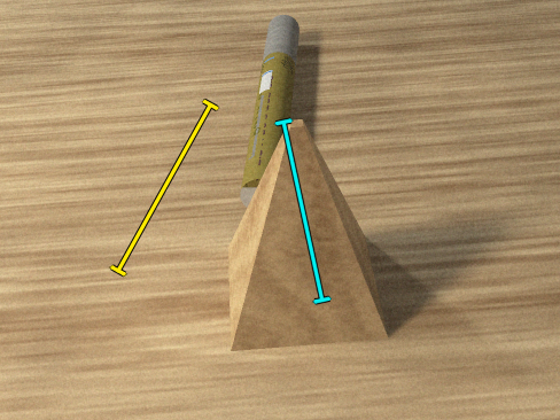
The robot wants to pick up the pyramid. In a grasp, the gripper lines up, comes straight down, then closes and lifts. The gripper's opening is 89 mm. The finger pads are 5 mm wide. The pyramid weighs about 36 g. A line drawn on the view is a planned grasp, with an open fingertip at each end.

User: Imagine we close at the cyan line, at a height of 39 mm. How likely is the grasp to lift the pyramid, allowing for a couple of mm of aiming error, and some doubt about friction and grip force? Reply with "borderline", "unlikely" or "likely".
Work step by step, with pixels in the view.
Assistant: Open fingertips: [283, 122] and [322, 300]
Way in: clear.
The fingers overlap it by 27 mm from their tips.
Width at the pads: 22 mm
Once gripped, the pads press on it about 20° from head-on.
Weight: about 36 g
Center of mass: [301, 250], 1 mm horizontally from the middle of where it's gripped
The pads can hold that.
Answer: likely
